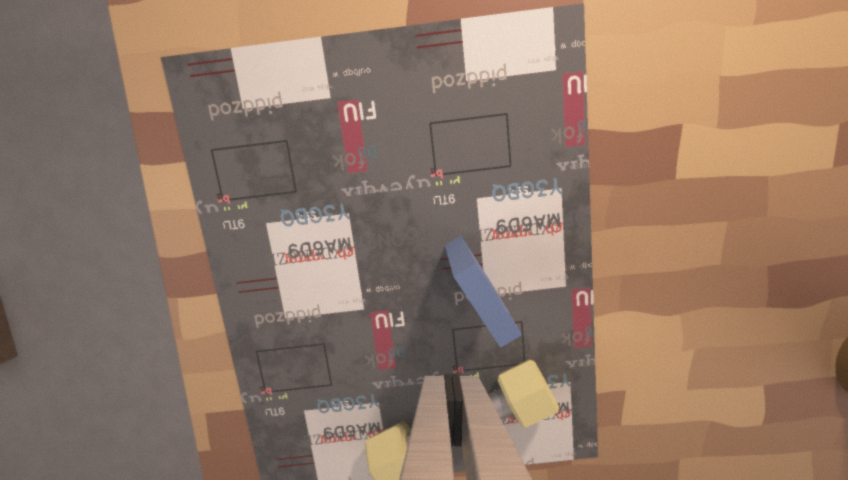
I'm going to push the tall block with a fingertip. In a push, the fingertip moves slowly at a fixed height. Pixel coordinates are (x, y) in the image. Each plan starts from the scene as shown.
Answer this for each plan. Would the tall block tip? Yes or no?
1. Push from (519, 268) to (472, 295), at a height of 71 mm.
Yes
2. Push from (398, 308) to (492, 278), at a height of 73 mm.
Yes
